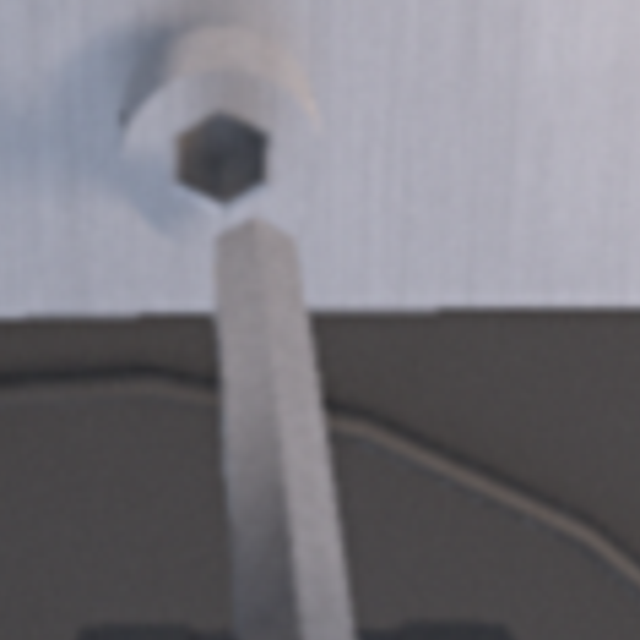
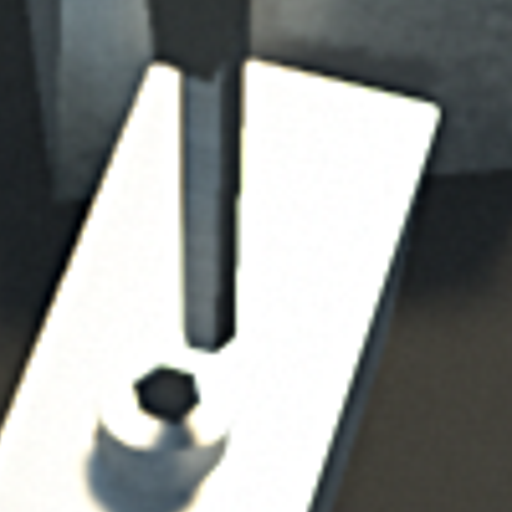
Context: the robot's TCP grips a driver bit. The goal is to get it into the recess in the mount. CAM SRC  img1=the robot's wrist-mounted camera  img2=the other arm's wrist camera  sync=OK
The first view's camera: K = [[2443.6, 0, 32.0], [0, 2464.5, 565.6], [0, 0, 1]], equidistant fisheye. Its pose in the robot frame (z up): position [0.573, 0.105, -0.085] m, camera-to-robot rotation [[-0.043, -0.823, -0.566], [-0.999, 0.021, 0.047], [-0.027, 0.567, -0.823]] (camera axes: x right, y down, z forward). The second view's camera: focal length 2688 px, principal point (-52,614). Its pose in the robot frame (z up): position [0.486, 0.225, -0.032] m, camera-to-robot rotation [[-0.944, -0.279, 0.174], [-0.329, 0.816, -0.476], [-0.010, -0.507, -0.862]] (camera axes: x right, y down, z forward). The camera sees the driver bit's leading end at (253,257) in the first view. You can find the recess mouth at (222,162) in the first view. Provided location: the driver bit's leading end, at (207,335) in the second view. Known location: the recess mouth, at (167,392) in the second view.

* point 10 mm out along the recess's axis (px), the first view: (229,242)
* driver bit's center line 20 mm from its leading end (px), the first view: (272,427)
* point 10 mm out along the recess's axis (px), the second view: (174,318)
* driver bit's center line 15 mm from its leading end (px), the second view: (209,213)
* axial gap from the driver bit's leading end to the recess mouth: 7.0 mm
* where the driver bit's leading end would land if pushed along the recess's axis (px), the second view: (201,386)
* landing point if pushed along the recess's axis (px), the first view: (247,201)
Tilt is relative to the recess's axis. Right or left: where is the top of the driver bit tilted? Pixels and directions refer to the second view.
left
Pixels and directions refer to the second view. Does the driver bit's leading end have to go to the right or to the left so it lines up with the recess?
left
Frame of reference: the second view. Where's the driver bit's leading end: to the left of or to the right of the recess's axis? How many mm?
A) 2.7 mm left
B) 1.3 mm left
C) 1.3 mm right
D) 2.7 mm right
D
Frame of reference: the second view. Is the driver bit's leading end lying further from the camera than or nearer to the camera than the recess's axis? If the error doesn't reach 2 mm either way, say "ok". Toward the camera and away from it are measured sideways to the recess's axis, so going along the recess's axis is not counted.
ok
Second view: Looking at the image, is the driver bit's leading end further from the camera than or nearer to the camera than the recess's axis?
further
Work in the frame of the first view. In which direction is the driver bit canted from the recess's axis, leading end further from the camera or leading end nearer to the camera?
further
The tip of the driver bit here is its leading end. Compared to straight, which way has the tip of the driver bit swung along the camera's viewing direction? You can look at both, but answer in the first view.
Away from the camera
